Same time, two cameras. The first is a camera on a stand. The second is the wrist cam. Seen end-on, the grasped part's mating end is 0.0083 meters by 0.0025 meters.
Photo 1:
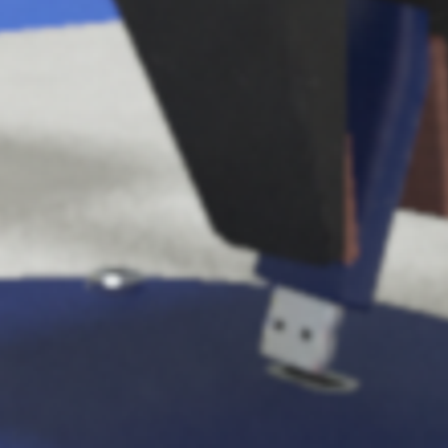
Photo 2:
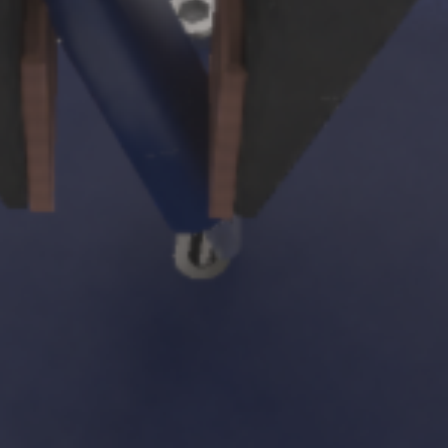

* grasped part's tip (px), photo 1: (293, 365)
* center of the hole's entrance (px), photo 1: (312, 377)
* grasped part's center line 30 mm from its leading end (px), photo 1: (367, 62)
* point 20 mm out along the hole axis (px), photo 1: (318, 173)
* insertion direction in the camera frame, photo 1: [-0.02, 1.00, 0.04]
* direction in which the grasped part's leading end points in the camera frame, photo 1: [-0.25, 0.96, -0.11]
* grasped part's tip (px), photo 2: (228, 224)
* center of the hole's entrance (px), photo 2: (206, 229)
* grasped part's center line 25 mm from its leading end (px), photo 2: (118, 23)
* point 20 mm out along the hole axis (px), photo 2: (183, 75)
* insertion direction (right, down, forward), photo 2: [0.05, 0.38, 0.92]
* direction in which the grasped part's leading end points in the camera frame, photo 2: [0.31, 0.40, 0.86]
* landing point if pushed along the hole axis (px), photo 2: (229, 234)
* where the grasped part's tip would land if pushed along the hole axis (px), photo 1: (292, 379)
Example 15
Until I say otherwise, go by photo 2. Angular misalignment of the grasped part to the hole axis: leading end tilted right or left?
right
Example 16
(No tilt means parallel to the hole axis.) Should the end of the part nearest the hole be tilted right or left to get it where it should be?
left
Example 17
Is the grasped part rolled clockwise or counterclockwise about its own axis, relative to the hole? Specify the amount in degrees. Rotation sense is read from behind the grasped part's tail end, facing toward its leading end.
counterclockwise, 7 degrees
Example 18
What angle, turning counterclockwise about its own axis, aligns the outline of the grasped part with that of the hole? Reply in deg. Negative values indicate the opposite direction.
-7
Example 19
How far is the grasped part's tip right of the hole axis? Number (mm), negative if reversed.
2.0
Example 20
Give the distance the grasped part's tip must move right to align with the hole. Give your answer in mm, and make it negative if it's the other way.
-2.0
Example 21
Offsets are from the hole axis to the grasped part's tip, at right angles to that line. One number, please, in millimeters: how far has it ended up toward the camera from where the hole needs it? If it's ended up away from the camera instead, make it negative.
+0.9 mm
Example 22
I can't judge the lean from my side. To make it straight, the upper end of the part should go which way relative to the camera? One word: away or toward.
toward
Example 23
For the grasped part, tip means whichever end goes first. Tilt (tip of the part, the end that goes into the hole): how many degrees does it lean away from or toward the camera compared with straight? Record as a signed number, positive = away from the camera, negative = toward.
-5°
